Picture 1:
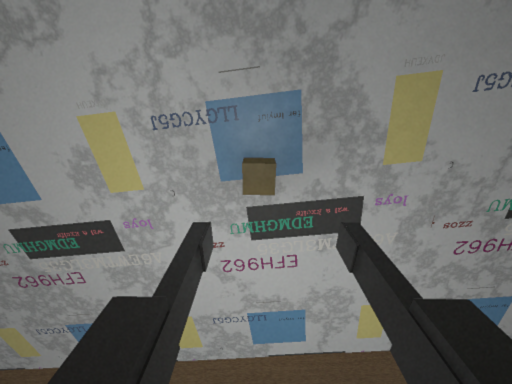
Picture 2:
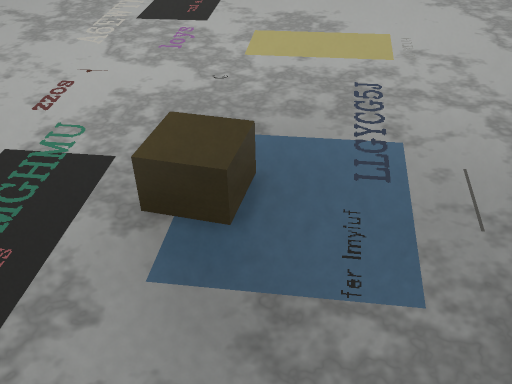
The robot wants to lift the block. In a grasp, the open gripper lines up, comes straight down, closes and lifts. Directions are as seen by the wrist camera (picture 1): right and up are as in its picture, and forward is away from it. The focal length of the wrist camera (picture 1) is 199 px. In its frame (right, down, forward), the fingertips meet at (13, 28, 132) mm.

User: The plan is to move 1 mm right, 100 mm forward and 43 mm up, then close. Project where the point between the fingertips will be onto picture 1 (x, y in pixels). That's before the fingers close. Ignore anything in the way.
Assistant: (267, 178)

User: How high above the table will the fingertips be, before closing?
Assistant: 8 mm

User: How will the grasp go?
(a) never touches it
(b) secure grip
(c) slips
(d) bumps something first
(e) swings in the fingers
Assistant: b
